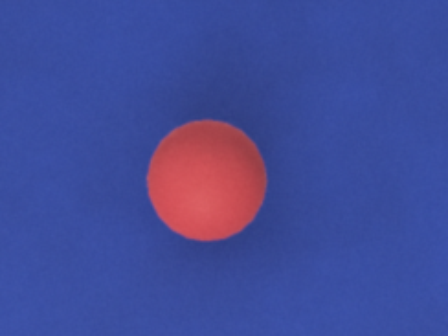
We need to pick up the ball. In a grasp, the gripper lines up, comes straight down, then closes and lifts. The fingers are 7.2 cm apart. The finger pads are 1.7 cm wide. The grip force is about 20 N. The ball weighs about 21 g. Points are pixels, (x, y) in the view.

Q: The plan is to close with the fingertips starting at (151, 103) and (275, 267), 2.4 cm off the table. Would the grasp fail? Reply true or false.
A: false
